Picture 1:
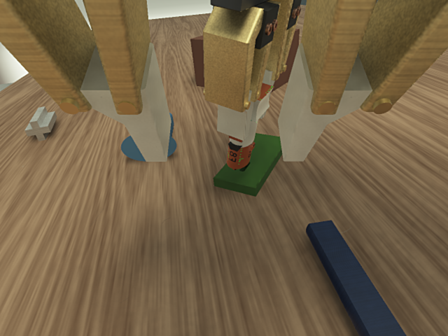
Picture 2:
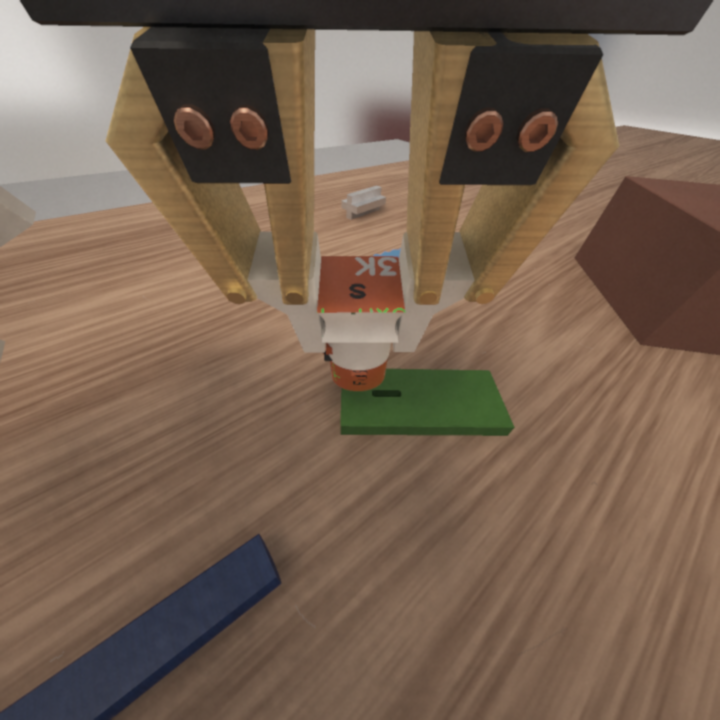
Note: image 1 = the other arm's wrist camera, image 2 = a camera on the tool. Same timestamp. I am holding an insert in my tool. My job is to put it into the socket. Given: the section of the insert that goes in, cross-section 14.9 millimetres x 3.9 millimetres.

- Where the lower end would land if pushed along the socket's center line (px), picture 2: [356, 394]
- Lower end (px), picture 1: [237, 165]
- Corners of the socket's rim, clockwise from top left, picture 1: [246, 161], [251, 162], [243, 171], [238, 170]
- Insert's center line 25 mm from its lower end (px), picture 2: [358, 353]
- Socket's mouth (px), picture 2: [386, 393]
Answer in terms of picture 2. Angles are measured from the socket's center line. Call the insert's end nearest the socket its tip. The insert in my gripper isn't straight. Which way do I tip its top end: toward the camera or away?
Away from the camera.
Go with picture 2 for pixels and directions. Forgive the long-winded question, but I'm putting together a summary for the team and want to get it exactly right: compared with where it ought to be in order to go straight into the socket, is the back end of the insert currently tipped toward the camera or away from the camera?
Toward
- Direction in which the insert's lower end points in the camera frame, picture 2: [-0.01, 0.51, 0.86]
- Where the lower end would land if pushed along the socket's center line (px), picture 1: [238, 176]
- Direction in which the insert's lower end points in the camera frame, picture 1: [-0.10, 0.75, 0.65]
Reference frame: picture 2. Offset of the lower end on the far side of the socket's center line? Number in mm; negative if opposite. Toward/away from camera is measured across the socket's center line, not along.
-3
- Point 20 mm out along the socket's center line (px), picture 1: [244, 145]
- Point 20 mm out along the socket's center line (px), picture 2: [391, 368]
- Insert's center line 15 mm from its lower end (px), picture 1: [240, 150]
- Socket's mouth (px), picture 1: [245, 166]
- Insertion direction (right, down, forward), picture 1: [0.08, 0.83, 0.55]
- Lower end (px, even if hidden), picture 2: [357, 380]
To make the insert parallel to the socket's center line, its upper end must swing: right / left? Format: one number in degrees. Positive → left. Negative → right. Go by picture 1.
10
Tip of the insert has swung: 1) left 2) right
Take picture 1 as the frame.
1
